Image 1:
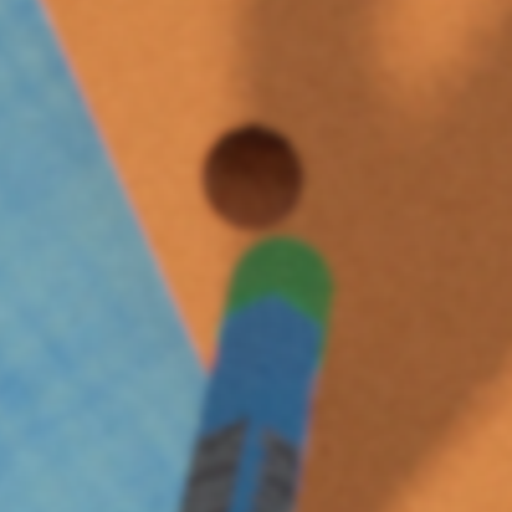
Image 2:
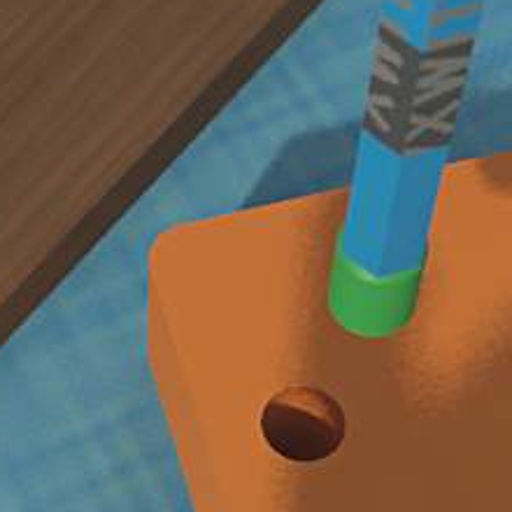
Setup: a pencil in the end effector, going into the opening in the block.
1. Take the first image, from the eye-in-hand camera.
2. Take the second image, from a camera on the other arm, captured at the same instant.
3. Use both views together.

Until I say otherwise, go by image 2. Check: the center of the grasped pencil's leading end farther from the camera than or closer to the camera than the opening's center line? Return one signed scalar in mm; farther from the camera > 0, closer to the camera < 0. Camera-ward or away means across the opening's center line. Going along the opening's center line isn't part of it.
1.6
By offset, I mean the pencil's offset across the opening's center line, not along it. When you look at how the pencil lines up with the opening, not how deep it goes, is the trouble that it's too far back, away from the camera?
Yes
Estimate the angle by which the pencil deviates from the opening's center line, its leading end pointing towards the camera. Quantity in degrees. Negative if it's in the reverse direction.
0
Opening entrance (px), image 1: [252, 178]
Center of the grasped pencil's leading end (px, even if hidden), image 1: [281, 285]
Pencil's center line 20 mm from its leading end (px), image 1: [261, 388]
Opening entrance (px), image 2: [303, 423]
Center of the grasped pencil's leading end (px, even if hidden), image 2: [370, 303]
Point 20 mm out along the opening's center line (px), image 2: [317, 342]
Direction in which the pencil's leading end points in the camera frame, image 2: [0.00, 0.50, 0.87]
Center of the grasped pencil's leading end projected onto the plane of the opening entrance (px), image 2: [346, 419]
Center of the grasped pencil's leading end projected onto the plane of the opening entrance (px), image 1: [304, 166]
